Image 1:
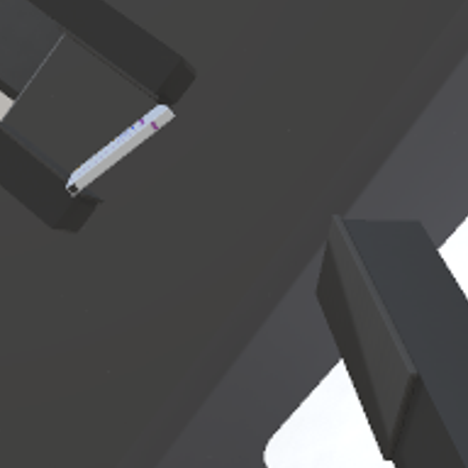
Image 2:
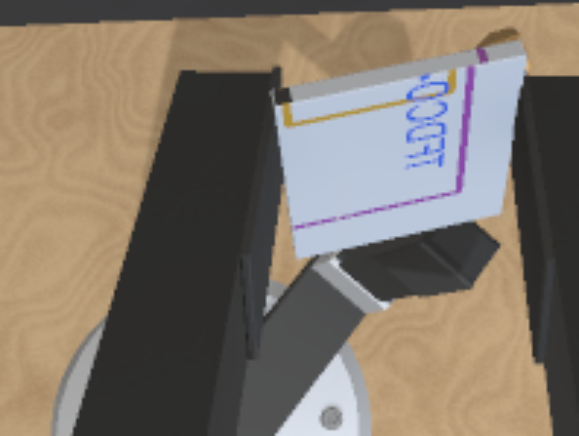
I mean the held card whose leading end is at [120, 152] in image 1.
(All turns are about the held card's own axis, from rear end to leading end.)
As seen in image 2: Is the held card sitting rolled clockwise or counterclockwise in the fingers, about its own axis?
Counterclockwise
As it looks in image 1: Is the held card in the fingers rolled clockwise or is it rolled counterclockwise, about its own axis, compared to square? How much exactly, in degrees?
Clockwise, 15°
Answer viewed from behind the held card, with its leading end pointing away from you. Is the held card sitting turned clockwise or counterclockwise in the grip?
Counterclockwise
